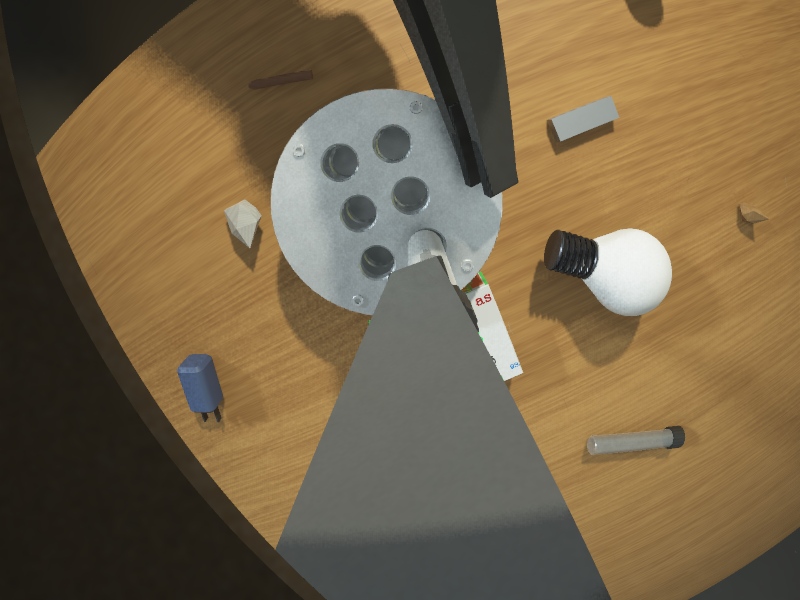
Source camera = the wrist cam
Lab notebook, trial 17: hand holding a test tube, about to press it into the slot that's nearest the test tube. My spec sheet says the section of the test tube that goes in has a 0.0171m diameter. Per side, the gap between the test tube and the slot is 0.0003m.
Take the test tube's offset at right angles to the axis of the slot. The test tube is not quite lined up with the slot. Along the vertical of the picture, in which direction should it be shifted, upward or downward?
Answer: Downward
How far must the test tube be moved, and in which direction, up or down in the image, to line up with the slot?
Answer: 1.8 mm down
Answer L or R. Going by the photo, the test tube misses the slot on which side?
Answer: L
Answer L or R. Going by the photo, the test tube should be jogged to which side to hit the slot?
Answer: R
